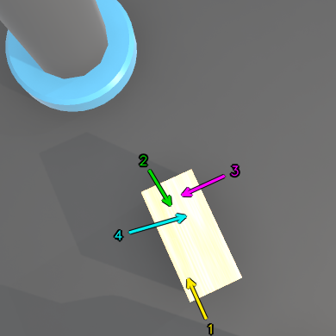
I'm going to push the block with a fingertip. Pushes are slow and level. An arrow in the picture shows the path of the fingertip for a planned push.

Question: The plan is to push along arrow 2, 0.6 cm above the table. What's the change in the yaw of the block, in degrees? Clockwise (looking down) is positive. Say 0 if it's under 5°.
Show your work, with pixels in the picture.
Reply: The push goes from [149, 170] to [169, 204].
In the picture, it goes mostly down.
The center of mass is at [190, 234].
The push's line passes through the center of mass.
Pushing down, through the center of mass, slides it with almost no turn.
Answer: 0
